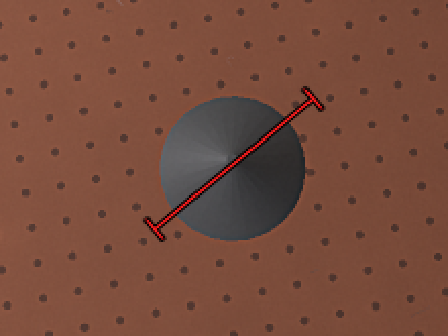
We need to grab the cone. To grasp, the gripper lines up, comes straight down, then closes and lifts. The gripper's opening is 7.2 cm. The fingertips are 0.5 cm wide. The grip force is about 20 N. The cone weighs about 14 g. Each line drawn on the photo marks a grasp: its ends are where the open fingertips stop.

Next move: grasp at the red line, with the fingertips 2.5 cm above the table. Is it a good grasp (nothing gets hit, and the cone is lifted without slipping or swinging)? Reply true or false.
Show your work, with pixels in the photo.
Open fingertips: (154, 229) and (313, 98)
Way in: clear.
Between the pads: nothing. They close 0.6 cm short of it.
Answer: false
